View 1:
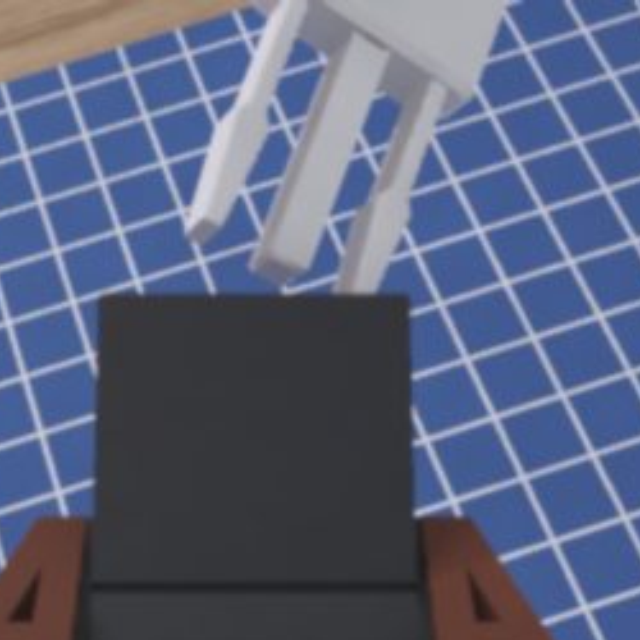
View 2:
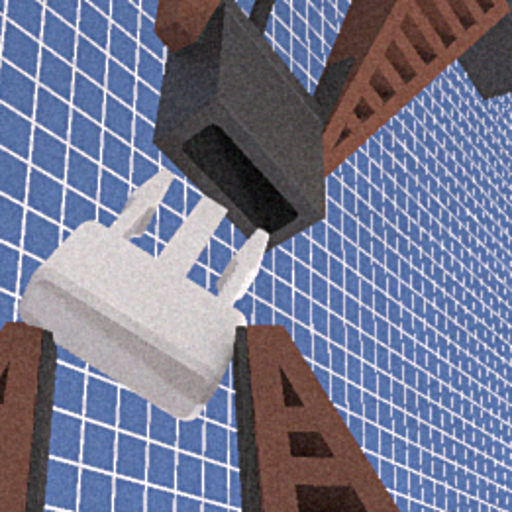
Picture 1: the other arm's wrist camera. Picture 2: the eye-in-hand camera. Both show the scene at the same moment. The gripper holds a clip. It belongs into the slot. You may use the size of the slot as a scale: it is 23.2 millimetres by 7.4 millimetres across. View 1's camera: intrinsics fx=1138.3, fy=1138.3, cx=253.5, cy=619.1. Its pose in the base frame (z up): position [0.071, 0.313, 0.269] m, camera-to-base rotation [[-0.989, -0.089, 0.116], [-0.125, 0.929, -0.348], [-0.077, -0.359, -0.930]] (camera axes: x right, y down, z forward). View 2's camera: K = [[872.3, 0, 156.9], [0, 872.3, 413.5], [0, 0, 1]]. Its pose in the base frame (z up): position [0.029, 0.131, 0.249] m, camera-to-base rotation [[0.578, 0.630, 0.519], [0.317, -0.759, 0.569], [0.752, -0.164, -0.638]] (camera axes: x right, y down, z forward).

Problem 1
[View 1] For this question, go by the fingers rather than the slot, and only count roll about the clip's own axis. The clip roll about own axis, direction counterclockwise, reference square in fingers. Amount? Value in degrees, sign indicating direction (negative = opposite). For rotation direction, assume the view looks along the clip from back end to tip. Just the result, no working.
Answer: -26
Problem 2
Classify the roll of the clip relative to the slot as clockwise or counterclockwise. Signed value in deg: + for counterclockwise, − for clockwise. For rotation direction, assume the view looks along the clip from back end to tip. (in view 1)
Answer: 24
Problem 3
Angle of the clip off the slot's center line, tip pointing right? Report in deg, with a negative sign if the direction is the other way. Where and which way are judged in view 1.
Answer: -20
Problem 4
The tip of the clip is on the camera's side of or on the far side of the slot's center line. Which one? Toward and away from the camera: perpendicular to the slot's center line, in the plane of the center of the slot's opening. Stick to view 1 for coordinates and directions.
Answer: Far side
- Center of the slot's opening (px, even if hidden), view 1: [254, 321]
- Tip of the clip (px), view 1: [276, 272]
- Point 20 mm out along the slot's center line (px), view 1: [254, 136]
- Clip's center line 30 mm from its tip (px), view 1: [369, 27]
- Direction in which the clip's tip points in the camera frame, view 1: [-0.34, 0.93, -0.14]
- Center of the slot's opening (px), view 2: [241, 182]
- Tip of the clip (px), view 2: [207, 217]
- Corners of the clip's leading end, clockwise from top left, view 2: [163, 167], [269, 235], [250, 265], [146, 199]
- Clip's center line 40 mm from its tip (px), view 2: [124, 335]
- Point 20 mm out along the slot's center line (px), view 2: [237, 263]
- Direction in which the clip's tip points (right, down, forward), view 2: [0.30, -0.55, 0.78]
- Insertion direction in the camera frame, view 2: [0.09, -0.77, 0.63]
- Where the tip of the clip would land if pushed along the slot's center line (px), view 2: [209, 188]
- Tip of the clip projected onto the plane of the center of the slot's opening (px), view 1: [276, 341]
